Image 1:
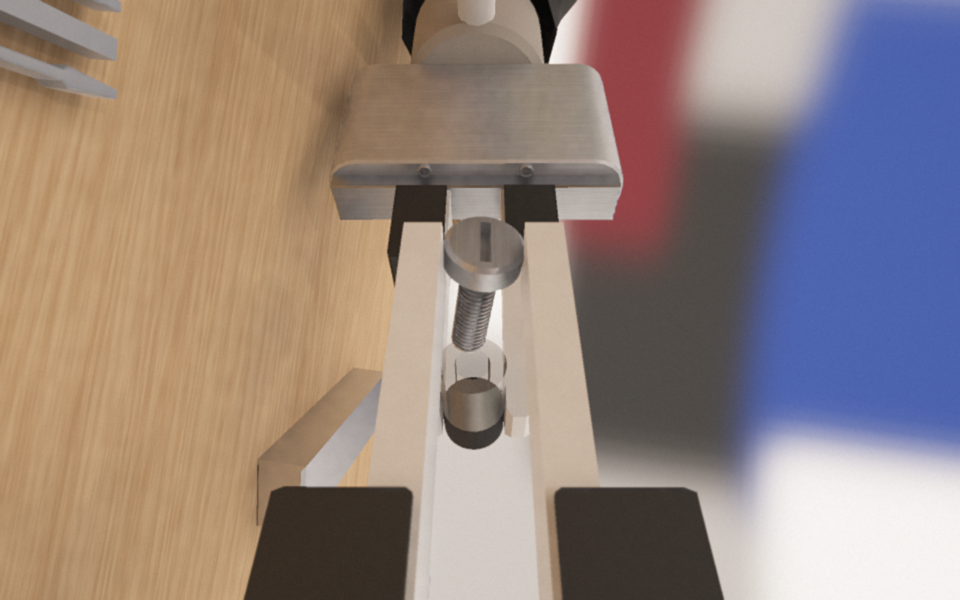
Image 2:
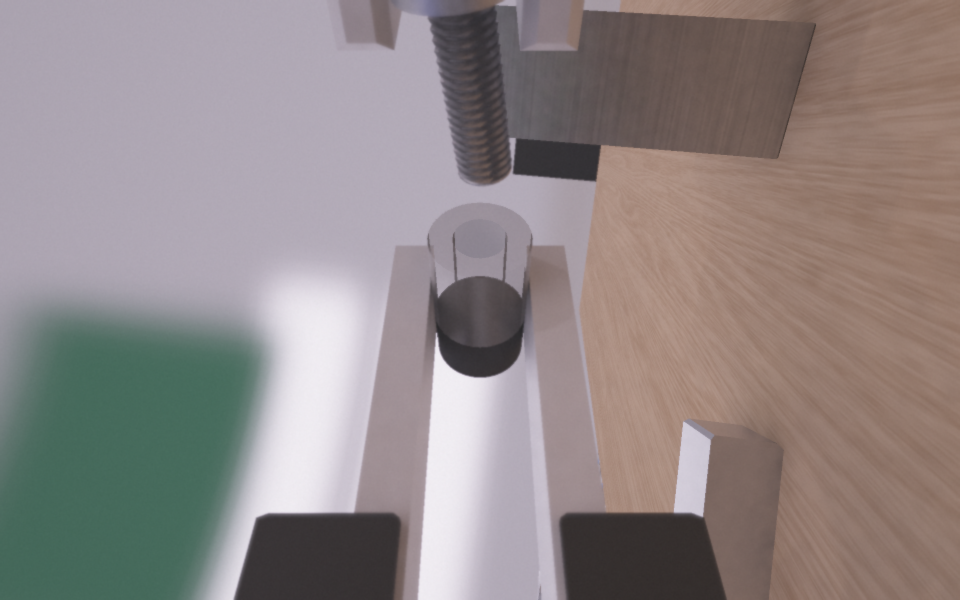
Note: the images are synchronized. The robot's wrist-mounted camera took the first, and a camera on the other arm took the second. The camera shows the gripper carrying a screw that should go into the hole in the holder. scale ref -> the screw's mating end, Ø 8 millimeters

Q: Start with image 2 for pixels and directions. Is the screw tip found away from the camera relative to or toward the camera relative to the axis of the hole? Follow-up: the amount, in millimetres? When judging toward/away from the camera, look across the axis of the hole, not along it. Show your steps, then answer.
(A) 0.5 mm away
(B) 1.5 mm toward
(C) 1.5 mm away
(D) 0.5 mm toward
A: Image 2: tip at (485, 169), hole at (480, 238)
Image 1: tip at (468, 339), hole at (472, 364)
Let g be the gap along the axis, d the offset away from image 2's camera, and s the offset to the right in image 2
s ≈ 0.8 mm
In image 2 it looks 9.7 mm out along the axis: 0.71 g + 0.71 d = 9.7
In image 1 it looks 5.6 mm out along the axis: 0.56 g - 0.83 d + 0.03 s = 5.6
Solving: g = 12.2 mm, d = 1.5 mm
=> C
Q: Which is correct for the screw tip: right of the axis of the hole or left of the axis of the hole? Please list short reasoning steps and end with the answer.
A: Tip at (485, 169), hole at (480, 238)
Gap along the axis ≈ 12.2 mm
Pushed straight in, it lands at (484, 231)
Its miss has a component of 4.8 px right
Scale that way ≈ 6.25 px/mm
Offset = 4.8 / 6.25 = 0.8 mm
=> Right
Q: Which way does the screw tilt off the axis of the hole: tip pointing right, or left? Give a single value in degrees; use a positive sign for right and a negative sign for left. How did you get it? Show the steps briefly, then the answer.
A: Tip at (485, 169)
20 mm back along its center line: (464, 30)
If it were straight, that would be at (486, 30)
The difference has a component of 21.8 px left
At about 8.64 px/mm, that's 21.8 / 8.64 = 2.5 mm
Its rear end leans asin(2.5 / 20) = 7° that way, so its tip points right
=> 7
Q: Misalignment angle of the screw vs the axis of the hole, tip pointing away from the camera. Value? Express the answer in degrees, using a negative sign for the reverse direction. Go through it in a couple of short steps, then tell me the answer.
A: Tip at (485, 169)
20 mm back along its center line: (464, 30)
If it were straight, that would be at (486, 30)
The difference has a component of 0.8 px away from the camera
At about 4.15 px/mm, that's 0.8 / 4.15 = 0.2 mm
Its rear end leans asin(0.2 / 20) = 1° that way, so its tip points toward the camera
=> -1
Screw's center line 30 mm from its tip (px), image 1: (485, 243)
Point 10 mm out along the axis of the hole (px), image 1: (471, 339)
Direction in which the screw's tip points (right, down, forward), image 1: [-0.12, 0.64, 0.76]
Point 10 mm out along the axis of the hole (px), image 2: (480, 189)
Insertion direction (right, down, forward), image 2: [0.00, 0.62, 0.78]
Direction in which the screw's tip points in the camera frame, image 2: [0.13, 0.63, 0.77]
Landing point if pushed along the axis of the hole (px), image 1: (469, 369)
